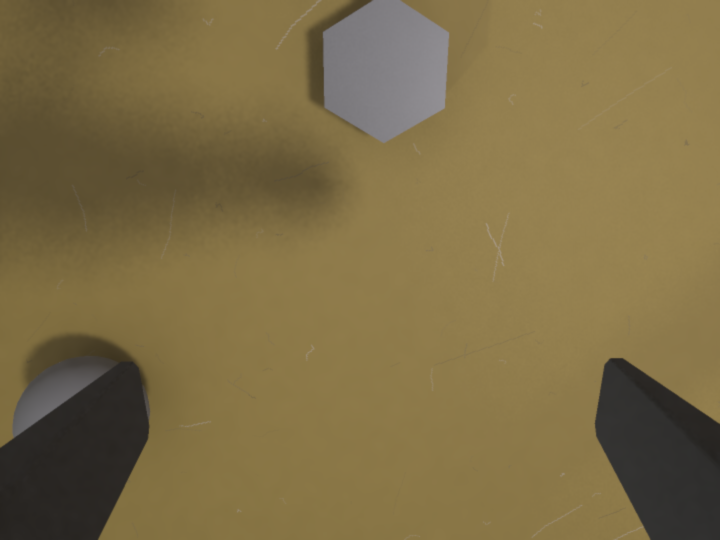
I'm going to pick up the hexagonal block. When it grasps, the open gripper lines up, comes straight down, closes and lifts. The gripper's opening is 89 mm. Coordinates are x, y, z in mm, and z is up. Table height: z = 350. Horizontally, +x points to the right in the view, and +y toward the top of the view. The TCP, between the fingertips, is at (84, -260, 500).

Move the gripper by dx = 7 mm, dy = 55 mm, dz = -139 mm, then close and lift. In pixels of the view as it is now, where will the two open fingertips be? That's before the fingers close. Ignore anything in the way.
(275, 78) and (500, 74)

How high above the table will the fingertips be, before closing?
11 mm

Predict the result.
It's held firmly, and lifts cleanly.

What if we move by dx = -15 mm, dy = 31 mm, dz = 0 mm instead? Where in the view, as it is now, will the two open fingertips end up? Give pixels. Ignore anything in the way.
(37, 248) and (542, 242)

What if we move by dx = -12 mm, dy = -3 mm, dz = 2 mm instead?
(79, 417) and (537, 415)

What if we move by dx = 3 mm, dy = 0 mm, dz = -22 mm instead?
(190, 343) and (572, 340)

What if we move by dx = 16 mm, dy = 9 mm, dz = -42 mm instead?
(261, 275) and (604, 272)

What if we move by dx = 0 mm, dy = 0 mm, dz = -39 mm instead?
(200, 312) and (540, 309)
